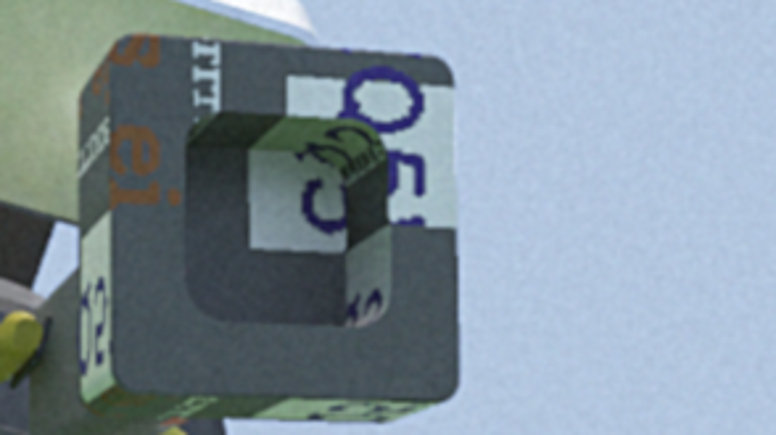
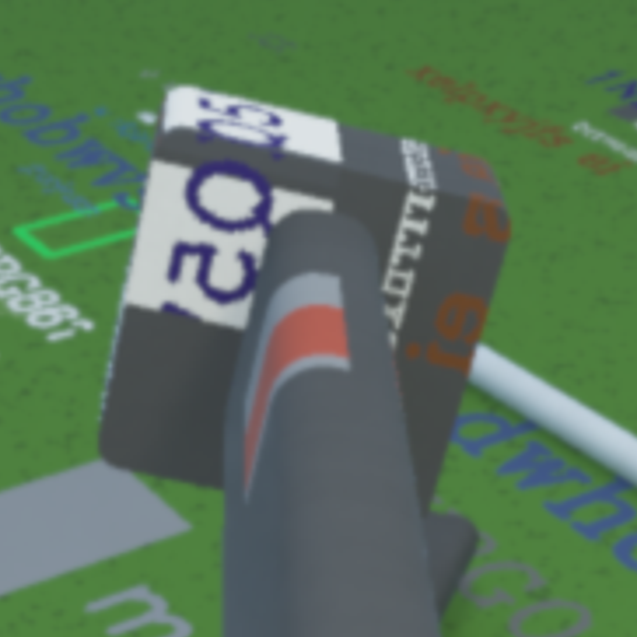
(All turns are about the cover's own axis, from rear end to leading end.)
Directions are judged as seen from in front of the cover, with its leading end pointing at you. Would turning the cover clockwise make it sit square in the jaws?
Yes
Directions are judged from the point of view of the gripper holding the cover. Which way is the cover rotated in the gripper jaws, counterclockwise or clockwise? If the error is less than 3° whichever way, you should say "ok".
Clockwise
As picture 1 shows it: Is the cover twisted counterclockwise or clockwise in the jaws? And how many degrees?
Counterclockwise, 16°
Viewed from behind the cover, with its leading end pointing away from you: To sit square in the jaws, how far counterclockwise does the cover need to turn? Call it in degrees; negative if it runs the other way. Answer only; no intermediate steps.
16
